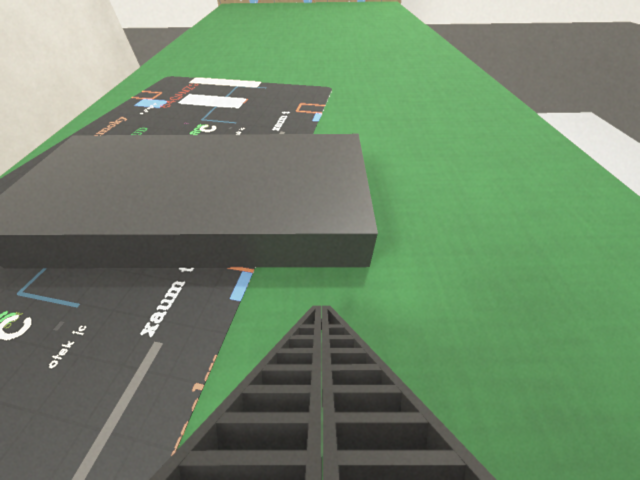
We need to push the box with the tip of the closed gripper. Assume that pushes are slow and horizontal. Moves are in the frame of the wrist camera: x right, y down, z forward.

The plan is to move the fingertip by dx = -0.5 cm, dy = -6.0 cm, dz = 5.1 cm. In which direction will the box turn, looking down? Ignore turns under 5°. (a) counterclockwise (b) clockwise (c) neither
a

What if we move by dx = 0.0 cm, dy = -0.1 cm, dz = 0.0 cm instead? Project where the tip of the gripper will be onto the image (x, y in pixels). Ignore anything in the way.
(321, 313)
